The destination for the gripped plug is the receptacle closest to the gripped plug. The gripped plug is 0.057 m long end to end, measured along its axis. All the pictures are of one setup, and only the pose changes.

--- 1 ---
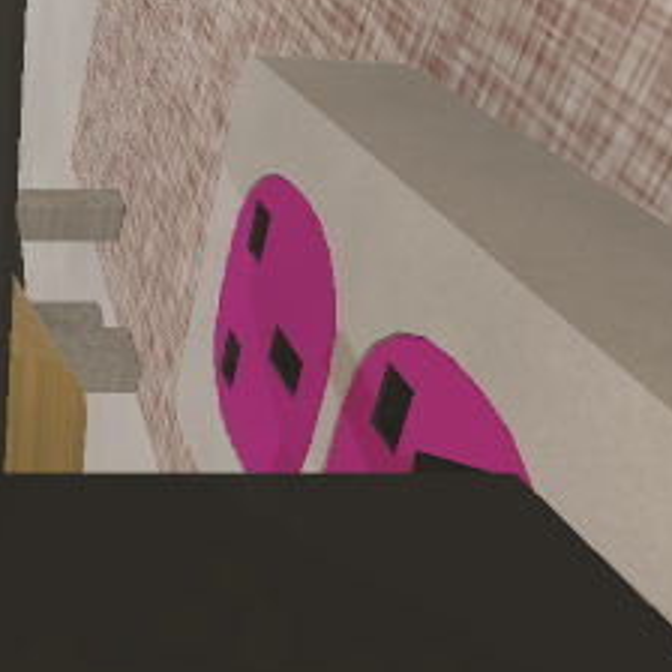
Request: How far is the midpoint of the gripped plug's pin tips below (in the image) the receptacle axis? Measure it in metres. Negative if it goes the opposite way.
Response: -0.0004

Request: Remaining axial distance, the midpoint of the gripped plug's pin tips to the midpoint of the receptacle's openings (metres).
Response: 0.0207 m

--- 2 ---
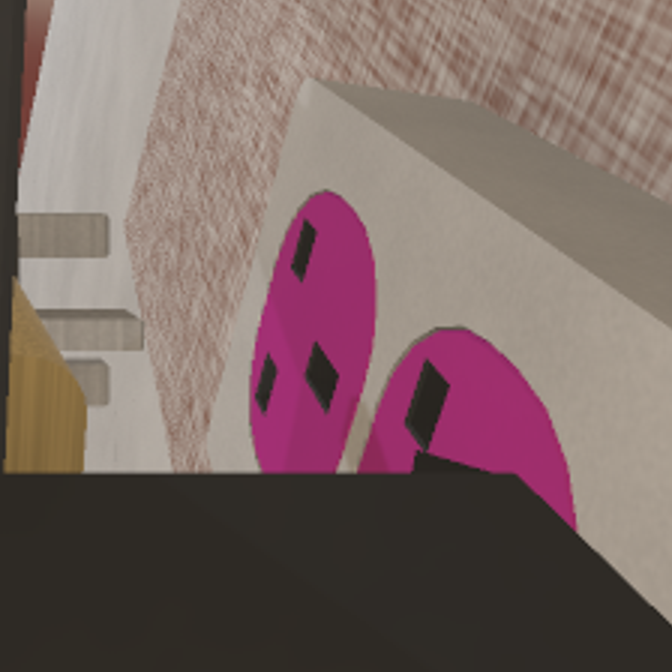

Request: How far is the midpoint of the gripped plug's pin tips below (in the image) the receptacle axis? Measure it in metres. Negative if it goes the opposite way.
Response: 0.0001

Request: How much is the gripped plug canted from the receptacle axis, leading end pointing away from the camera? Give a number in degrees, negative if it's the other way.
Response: 3

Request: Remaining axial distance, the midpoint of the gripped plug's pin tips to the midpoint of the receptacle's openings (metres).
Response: 0.0249 m

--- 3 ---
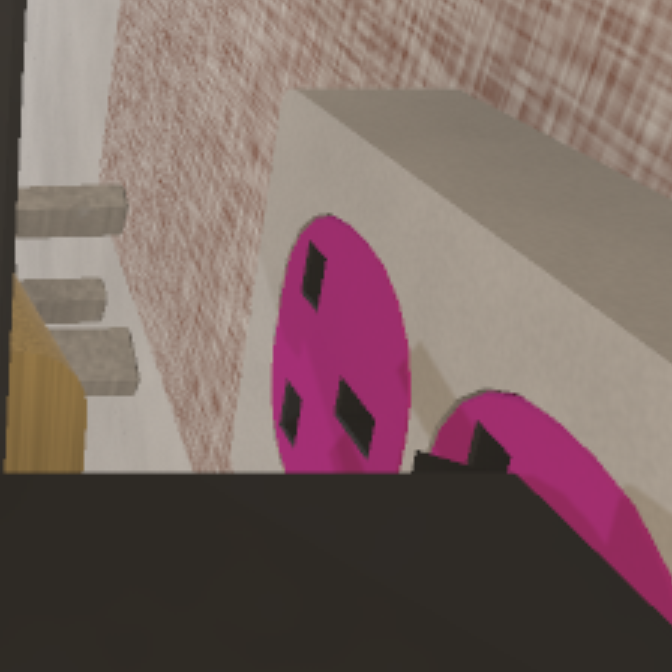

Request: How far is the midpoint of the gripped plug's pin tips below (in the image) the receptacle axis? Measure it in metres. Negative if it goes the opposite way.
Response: -0.0090

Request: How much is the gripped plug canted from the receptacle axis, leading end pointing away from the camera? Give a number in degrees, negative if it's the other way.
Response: -1

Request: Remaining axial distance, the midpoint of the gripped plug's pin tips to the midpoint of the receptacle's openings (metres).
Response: 0.0255 m

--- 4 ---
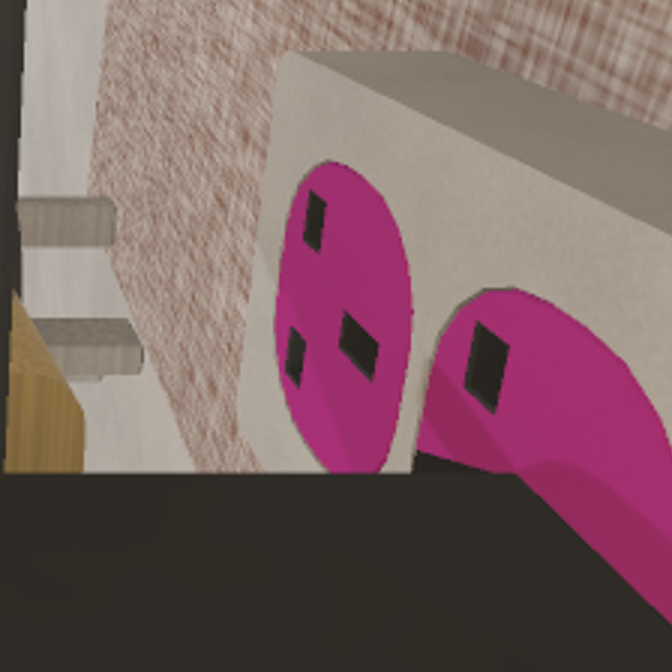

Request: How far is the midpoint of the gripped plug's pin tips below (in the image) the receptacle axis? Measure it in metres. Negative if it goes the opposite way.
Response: 0.0000

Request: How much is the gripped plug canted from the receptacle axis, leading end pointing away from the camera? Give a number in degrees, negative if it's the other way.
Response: 0

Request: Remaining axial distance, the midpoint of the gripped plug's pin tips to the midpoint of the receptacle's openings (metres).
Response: 0.0293 m

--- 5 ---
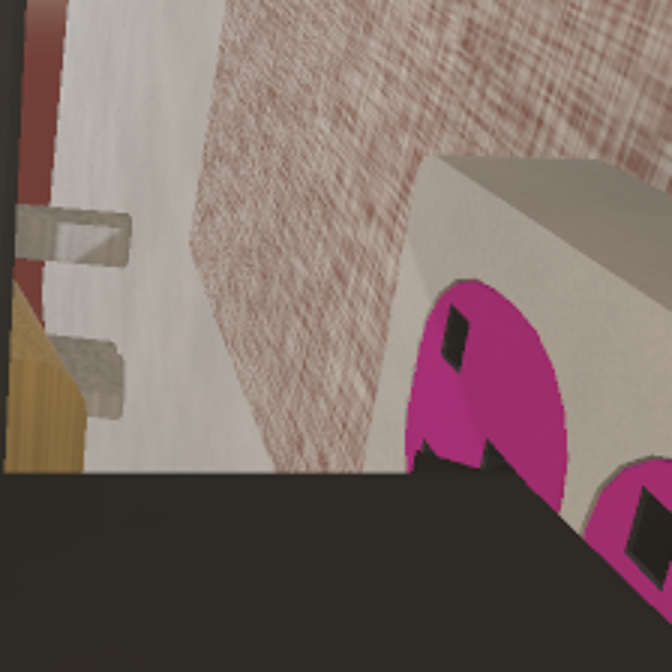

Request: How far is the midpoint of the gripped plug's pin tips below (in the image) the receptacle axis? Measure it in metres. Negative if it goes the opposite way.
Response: -0.0101

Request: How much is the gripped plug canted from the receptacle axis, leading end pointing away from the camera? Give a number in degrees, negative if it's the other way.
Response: -6

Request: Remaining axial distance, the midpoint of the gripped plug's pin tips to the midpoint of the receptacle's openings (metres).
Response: 0.0476 m

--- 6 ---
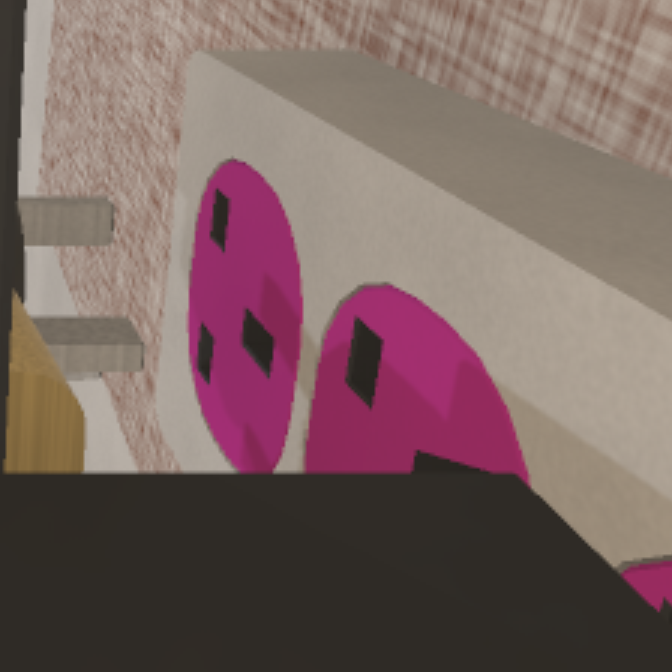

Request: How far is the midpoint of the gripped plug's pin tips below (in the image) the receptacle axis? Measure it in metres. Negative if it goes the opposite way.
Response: 0.0000

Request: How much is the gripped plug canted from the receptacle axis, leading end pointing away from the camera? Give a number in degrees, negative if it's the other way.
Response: 0

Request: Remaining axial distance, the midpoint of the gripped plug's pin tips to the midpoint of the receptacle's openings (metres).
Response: 0.0162 m

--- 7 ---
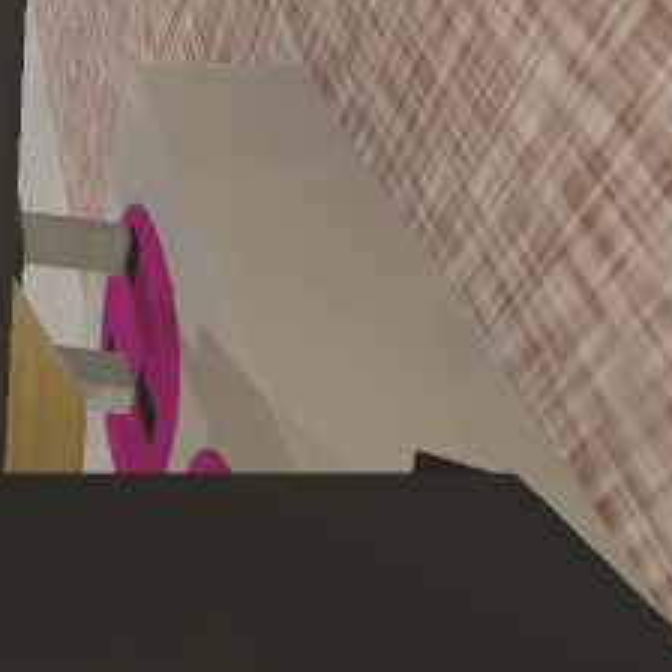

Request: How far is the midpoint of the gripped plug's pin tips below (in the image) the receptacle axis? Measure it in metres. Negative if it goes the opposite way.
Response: -0.0013

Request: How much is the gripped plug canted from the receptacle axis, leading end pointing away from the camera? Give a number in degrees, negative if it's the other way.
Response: -1

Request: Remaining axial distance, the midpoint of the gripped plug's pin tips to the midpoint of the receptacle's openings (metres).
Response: 0.0021 m

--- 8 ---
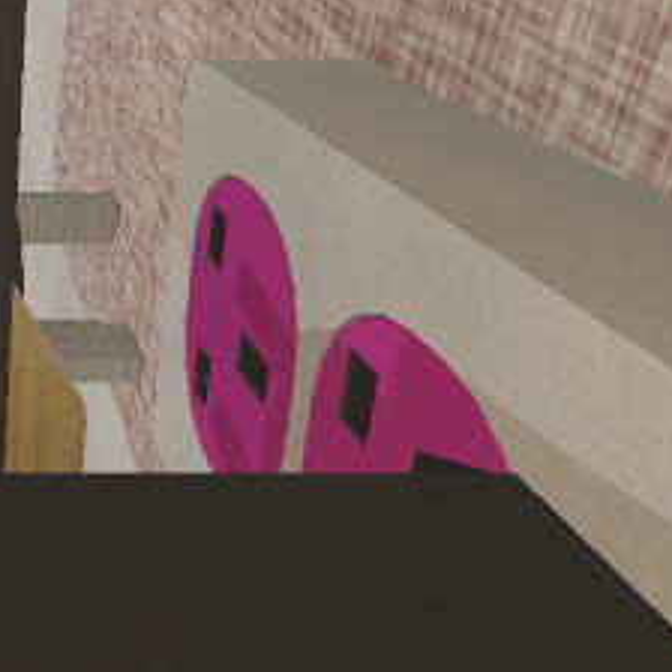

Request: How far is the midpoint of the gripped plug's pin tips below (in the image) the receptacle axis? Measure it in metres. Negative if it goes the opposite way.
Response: -0.0027

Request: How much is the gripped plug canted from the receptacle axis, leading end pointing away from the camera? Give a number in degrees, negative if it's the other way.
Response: 0

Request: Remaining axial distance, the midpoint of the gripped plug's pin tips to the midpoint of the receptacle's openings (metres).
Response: 0.0134 m
